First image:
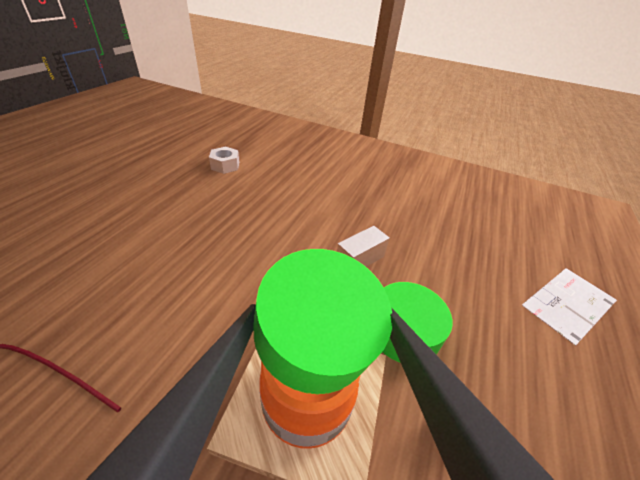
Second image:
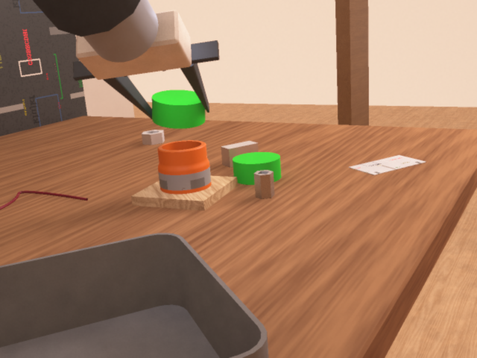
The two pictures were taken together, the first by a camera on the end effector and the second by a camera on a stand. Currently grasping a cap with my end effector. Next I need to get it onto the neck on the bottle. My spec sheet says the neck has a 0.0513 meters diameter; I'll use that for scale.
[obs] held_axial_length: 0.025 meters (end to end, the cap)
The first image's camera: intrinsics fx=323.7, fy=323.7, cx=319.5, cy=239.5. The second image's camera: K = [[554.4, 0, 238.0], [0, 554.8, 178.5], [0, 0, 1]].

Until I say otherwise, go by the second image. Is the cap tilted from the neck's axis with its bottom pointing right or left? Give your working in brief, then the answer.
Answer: Bottom at (178, 119)
20 mm back along its center line: (178, 101)
If it were straight, that would be at (176, 100)
The difference has a component of 1.9 px right
At about 0.97 px/mm, that's 1.9 / 0.97 = 2.0 mm
Its back end leans asin(2.0 / 20) = 6° that way, so its bottom points left
So: Left

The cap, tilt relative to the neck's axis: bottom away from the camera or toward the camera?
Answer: Away
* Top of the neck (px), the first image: (311, 359)
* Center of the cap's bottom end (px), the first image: (314, 329)
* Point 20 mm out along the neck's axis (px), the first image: (314, 338)
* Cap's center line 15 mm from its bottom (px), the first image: (321, 314)
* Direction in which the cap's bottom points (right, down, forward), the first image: [-0.21, 0.63, 0.75]
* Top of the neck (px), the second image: (181, 145)
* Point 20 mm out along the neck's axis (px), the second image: (179, 126)
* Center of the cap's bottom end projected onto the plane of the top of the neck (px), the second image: (181, 145)
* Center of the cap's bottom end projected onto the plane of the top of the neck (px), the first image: (311, 359)

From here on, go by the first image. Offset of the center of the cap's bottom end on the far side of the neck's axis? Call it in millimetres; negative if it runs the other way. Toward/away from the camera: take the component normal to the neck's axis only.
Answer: 0.3
